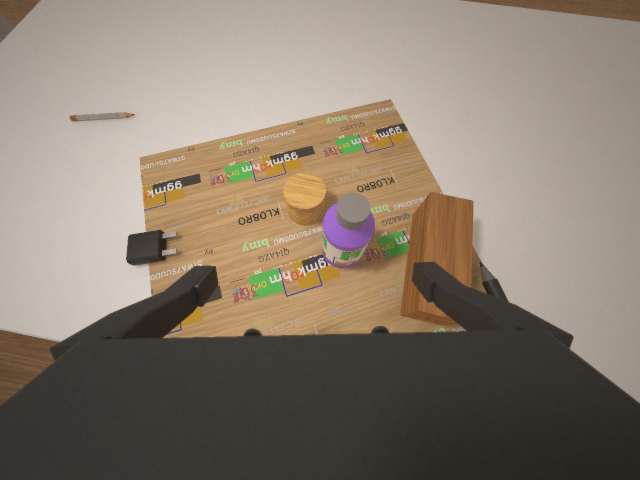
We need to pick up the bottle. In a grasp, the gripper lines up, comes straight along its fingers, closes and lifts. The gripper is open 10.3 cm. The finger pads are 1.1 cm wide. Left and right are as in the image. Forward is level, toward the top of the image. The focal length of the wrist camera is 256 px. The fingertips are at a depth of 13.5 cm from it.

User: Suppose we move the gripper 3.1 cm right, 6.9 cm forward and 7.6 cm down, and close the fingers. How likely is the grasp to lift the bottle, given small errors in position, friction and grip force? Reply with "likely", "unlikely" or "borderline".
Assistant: likely

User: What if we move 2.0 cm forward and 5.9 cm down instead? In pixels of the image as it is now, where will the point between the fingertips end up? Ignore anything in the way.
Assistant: (316, 265)

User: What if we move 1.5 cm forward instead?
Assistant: (315, 246)

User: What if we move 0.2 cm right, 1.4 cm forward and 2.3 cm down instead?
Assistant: (318, 260)

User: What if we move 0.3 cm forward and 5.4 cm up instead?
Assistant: (315, 228)
